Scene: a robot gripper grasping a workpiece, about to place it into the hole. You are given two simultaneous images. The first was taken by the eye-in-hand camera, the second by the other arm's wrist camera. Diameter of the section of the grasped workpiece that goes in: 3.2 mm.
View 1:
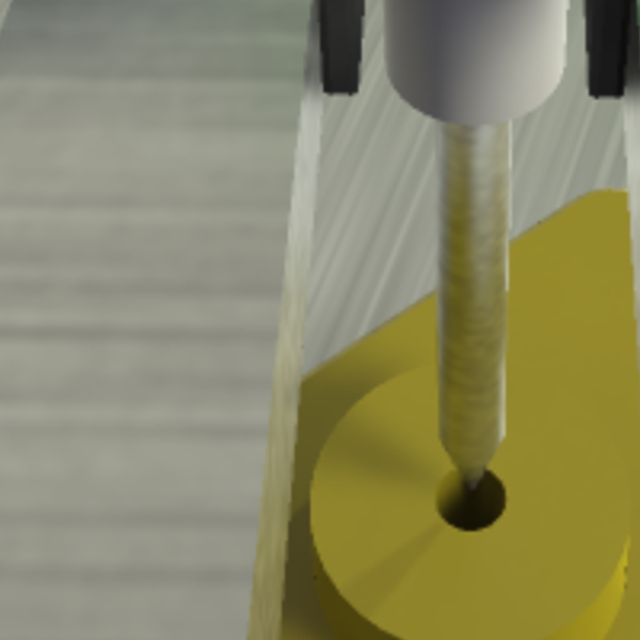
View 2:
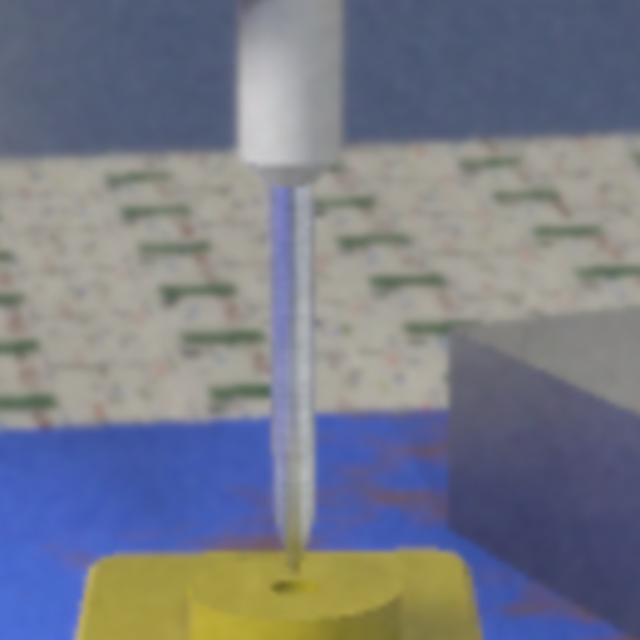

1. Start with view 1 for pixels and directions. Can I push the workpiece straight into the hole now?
Yes. It's lined up and straight, so guide it straight in.
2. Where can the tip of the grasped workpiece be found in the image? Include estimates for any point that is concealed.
(470, 485)
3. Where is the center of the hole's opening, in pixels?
(470, 497)
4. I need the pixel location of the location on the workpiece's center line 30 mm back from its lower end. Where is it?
(474, 66)
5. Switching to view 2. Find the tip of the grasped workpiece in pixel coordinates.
(294, 573)
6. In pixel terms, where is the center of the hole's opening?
(295, 587)
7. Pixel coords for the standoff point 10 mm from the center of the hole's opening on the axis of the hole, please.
(293, 455)
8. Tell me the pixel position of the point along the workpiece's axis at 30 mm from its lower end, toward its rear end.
(291, 164)
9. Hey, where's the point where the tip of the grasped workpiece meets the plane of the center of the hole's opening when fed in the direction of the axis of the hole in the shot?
(294, 587)
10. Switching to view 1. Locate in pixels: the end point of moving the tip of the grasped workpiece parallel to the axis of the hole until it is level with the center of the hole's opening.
(470, 498)
